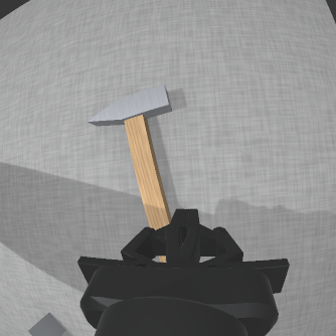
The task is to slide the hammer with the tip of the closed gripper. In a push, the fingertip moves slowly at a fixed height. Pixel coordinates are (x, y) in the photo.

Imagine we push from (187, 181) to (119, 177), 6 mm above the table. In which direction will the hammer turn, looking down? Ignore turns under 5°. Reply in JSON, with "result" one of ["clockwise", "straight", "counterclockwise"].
{"result": "clockwise"}
